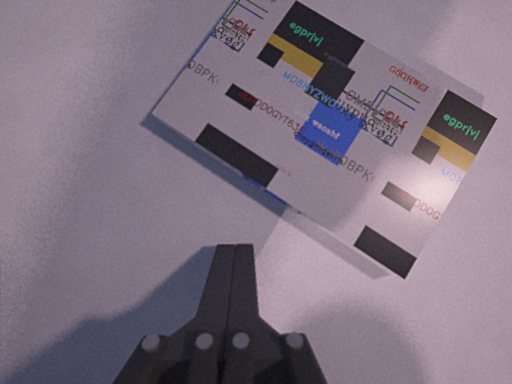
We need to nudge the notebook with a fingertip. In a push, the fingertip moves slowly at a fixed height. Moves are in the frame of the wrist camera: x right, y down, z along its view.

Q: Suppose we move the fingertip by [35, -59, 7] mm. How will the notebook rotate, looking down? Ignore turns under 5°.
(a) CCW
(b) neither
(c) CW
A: b

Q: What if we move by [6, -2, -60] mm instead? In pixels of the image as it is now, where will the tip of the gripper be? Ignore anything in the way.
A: [242, 311]
